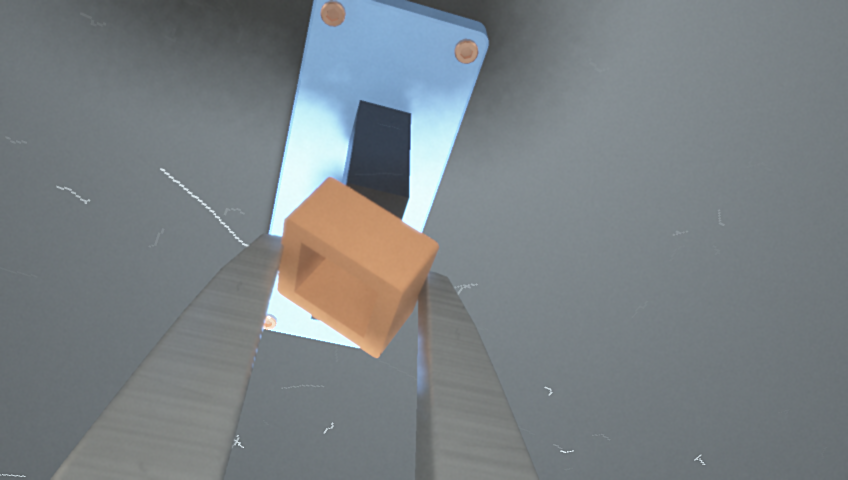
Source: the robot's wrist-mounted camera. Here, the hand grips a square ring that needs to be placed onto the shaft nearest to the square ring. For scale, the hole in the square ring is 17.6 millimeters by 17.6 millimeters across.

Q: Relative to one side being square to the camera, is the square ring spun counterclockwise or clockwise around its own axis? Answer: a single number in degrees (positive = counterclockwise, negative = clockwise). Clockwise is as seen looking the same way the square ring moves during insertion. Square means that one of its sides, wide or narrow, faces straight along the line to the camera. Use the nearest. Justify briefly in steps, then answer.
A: Across its leading end, its midline runs from [321, 215] to [425, 281]
Square to the camera, that would run from [324, 206] to [420, 289]
So it's rolled about 15° counterclockwise
Final answer: 15
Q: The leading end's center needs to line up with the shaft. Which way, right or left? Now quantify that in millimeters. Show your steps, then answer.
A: Leading end at [372, 247], shaft at [370, 216]
Gap along the axis ≈ 19.0 mm
Pushed straight on, it lands at [377, 198]
Its miss has a component of 5.0 px right
Scale that way ≈ 4.3 px/mm
Offset = 5.0 / 4.3 = 1.2 mm
Final answer: Left, 1.2 mm
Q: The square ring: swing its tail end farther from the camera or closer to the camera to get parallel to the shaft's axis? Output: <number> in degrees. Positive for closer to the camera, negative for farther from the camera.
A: 12
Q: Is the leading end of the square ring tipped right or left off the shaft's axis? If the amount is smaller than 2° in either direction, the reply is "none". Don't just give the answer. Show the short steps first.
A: Leading end at [372, 247]
10 mm back along its center line: [345, 278]
If it were straight, that would be at [369, 278]
The difference has a component of 24.5 px left
At about 5.07 px/mm, that's 24.5 / 5.07 = 4.8 mm
Its tail end leans asin(4.8 / 10) = 29° that way, so its leading end points right
Final answer: Right
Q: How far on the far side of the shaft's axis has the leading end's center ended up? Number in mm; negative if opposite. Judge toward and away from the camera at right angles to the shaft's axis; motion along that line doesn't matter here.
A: -5.2
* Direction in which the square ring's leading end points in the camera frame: [0.50, -0.62, 0.61]
